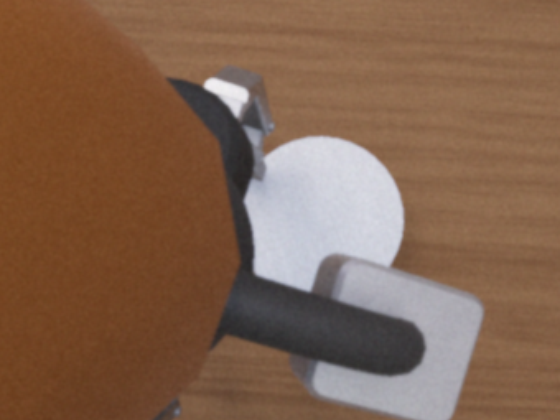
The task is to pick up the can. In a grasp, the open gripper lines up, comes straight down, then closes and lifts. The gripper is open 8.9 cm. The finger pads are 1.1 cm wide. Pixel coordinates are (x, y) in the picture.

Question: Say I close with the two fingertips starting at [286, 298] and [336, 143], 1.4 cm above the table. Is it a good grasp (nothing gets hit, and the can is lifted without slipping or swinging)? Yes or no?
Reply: Yes
